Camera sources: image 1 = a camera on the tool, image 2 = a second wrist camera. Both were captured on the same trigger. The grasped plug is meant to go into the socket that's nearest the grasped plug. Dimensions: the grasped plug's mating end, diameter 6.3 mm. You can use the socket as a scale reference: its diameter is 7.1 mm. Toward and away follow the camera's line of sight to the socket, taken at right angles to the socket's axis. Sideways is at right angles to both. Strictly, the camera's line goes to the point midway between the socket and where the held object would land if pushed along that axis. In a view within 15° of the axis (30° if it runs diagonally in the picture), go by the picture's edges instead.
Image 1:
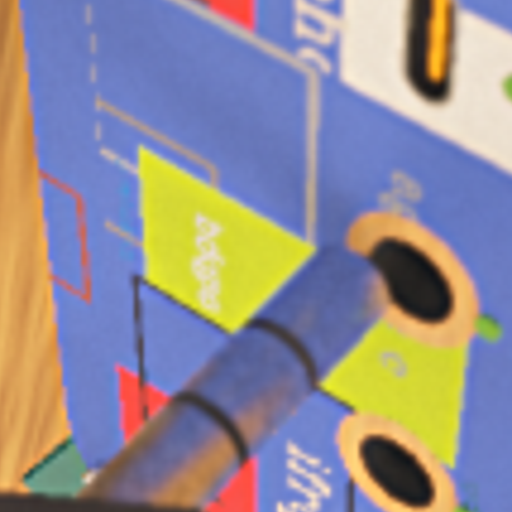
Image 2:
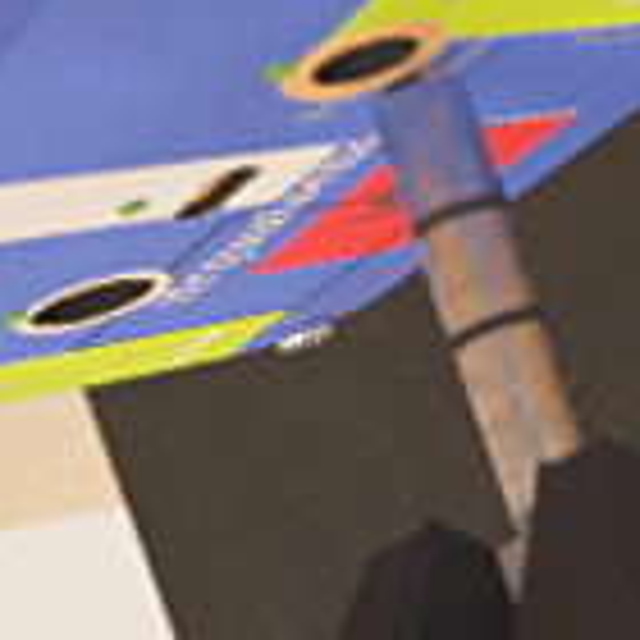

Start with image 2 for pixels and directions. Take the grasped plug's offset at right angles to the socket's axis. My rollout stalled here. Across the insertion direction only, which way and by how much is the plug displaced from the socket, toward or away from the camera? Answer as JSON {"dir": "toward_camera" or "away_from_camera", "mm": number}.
{"dir": "away_from_camera", "mm": 2.1}
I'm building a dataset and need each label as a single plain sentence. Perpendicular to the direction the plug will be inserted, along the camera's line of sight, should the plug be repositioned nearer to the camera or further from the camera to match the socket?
It should be repositioned nearer to the camera.
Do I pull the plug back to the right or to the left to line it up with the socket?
left
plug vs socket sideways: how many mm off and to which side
2.2 mm, right
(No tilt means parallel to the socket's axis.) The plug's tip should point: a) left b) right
a
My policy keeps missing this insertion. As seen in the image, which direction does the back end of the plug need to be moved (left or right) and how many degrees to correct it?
Right, 2 degrees
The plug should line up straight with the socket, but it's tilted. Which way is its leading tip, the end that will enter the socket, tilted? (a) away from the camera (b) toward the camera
a
